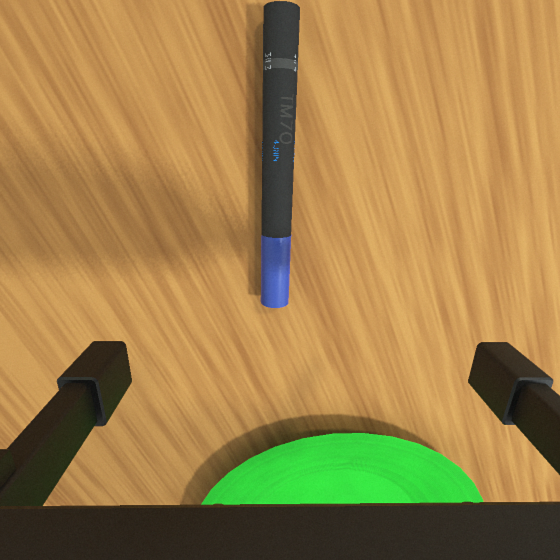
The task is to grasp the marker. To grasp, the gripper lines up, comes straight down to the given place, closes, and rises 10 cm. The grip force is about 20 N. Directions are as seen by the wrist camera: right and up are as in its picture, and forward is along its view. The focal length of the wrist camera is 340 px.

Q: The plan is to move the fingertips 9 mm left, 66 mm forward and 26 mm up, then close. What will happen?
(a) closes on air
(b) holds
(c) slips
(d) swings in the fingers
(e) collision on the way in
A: a

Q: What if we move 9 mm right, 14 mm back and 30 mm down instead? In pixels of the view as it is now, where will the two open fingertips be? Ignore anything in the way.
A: (141, 485) and (534, 482)

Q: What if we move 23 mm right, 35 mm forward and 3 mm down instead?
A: (220, 348) and (477, 348)

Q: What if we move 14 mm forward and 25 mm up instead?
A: (146, 282) and (450, 285)

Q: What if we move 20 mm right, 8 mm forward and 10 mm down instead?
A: (199, 385) and (516, 385)
